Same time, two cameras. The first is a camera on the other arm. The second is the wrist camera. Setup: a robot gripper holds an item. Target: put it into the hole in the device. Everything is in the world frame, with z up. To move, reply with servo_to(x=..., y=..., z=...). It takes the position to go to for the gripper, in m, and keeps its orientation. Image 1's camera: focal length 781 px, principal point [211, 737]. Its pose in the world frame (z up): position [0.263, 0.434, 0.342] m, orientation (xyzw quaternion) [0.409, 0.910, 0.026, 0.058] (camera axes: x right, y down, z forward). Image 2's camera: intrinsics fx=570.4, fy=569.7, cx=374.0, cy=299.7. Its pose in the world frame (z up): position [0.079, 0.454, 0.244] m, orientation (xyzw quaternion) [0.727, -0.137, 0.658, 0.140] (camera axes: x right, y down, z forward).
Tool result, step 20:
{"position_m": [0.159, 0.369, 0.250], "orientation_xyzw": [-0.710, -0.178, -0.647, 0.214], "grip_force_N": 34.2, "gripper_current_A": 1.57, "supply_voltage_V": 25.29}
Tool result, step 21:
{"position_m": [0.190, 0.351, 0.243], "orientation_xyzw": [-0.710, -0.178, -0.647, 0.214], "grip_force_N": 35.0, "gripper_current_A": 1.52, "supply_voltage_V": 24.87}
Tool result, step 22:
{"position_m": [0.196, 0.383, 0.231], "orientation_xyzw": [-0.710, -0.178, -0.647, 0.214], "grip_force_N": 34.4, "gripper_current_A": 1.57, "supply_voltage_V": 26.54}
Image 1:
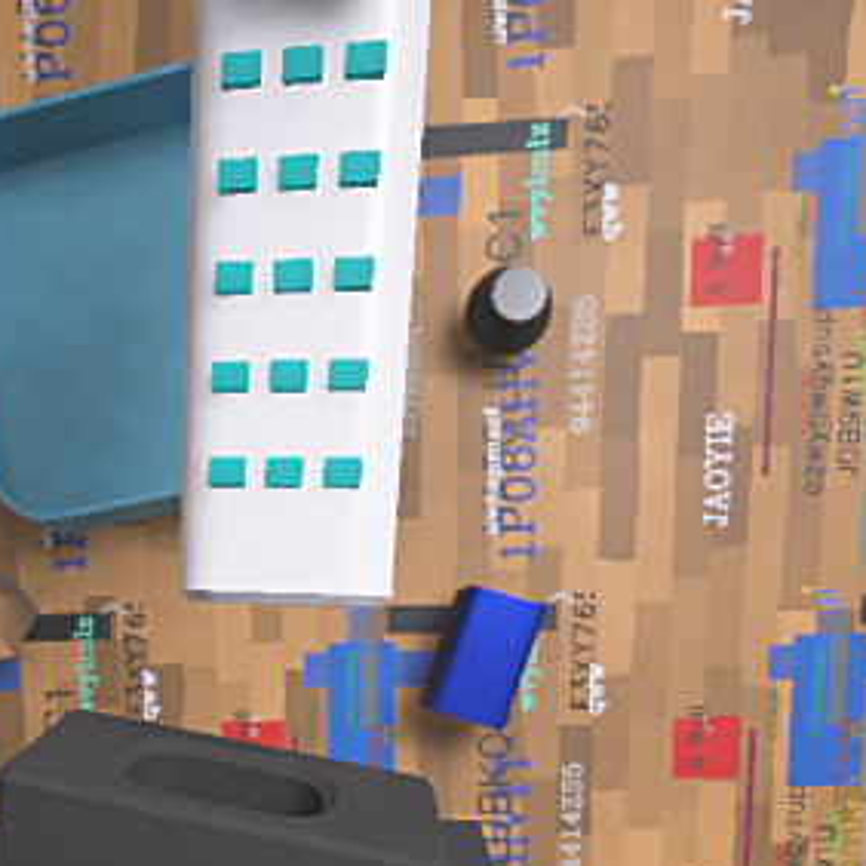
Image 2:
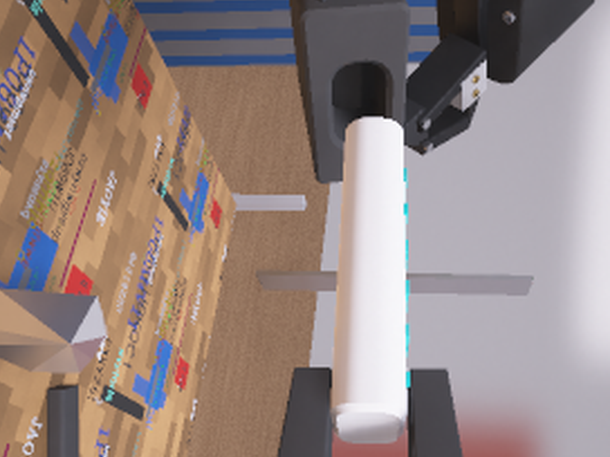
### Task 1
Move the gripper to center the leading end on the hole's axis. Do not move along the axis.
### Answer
servo_to(x=0.198, y=0.379, z=0.231)

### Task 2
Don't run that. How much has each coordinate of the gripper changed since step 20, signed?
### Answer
[0.037, 0.014, -0.019]

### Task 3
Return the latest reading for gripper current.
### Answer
1.57 A

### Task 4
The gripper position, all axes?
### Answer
[0.196, 0.383, 0.231]
